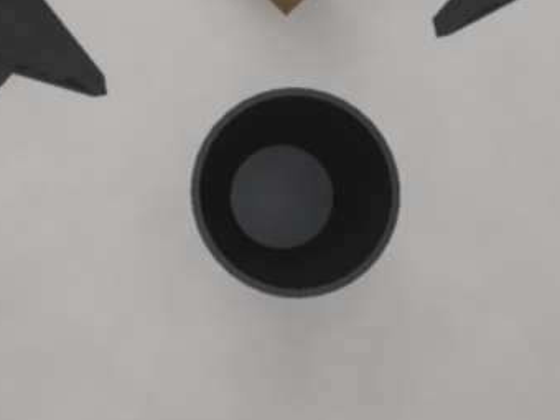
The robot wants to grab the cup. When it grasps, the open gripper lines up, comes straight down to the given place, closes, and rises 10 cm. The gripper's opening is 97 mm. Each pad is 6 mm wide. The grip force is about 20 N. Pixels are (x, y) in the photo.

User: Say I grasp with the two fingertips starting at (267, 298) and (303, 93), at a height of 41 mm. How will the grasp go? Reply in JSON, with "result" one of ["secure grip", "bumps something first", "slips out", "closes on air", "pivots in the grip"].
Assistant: {"result": "secure grip"}
